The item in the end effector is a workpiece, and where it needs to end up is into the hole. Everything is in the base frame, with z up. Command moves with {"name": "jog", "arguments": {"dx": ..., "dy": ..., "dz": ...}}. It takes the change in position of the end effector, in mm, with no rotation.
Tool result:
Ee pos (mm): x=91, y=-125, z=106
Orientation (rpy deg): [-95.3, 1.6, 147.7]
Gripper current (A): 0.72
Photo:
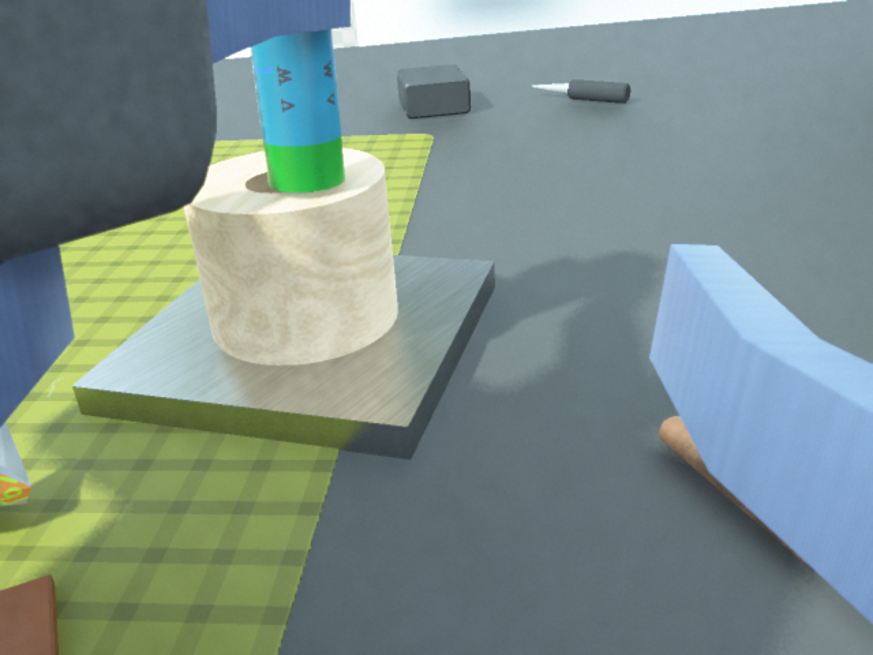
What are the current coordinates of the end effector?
x=91, y=-125, z=106
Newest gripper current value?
0.72 A
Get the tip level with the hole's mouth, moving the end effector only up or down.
{"name": "jog", "arguments": {"dx": 0, "dy": 0, "dz": -1}}
